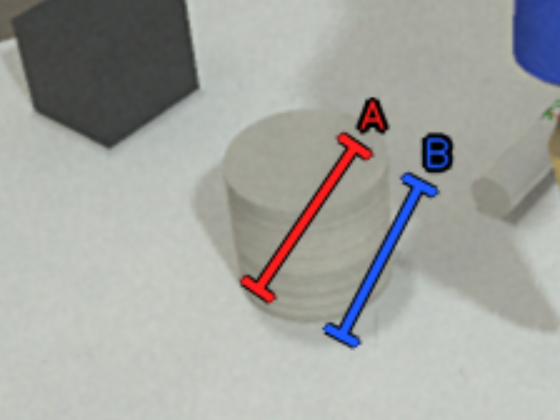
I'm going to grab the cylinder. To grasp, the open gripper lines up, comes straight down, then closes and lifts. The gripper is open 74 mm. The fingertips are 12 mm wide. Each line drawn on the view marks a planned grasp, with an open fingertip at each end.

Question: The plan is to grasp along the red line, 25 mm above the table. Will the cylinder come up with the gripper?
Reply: Yes.
